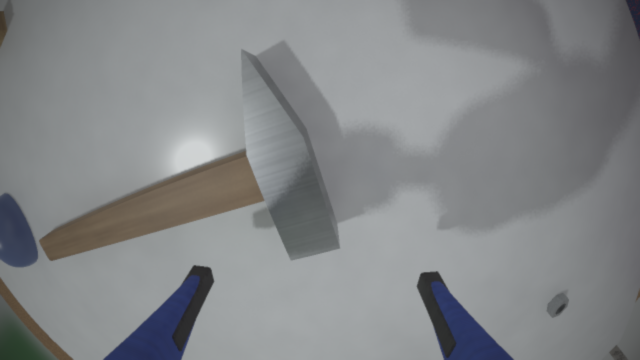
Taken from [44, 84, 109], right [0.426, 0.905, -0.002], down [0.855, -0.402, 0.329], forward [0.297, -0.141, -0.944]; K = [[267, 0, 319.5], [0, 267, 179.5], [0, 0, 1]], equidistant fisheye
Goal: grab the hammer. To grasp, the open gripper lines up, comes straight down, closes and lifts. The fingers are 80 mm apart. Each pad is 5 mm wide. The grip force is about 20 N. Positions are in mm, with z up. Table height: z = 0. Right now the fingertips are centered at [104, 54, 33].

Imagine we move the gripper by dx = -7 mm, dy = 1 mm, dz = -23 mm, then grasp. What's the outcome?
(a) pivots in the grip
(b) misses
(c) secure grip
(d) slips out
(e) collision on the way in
c

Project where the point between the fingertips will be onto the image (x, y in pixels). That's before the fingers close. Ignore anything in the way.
[310, 234]
